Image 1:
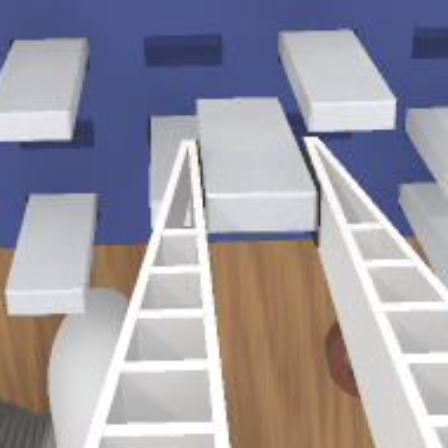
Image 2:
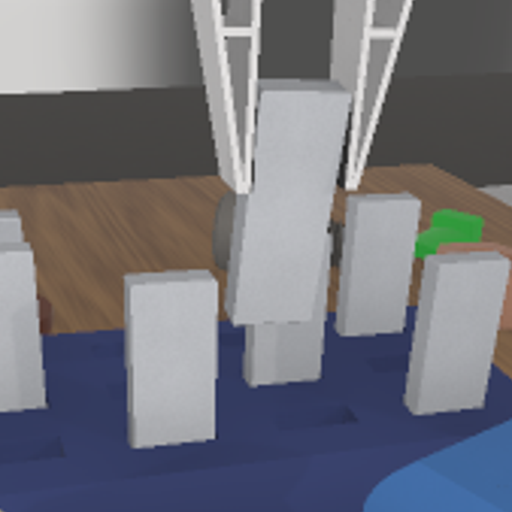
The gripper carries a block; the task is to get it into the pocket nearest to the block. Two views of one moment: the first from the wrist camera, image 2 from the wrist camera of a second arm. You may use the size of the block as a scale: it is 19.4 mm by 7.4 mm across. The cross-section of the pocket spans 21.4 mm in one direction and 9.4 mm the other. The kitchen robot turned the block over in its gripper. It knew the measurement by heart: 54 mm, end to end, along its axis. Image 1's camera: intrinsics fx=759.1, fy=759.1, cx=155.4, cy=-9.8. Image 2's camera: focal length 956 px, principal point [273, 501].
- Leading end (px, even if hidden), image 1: [237, 112]
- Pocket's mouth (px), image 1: [183, 50]
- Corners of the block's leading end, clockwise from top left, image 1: [199, 100], [274, 99], [274, 123], [199, 125]
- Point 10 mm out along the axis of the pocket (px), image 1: [184, 66]
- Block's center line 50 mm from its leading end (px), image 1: [259, 204]
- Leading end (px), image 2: [267, 316]
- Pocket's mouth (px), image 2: [313, 417]
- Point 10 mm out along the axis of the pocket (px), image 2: [316, 381]
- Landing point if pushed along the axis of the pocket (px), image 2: [262, 413]
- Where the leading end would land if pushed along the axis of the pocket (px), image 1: [227, 66]

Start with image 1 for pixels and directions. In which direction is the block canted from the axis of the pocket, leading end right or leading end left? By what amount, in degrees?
0°

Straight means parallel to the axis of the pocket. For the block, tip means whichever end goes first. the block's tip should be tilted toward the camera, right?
yes

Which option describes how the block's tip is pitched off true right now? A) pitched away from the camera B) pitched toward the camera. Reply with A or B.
A

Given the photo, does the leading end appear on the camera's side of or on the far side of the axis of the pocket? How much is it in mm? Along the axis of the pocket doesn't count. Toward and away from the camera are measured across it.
Far side, 7 mm

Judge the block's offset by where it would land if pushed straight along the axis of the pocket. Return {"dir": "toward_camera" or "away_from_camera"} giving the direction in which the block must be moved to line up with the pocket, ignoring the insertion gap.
{"dir": "toward_camera"}
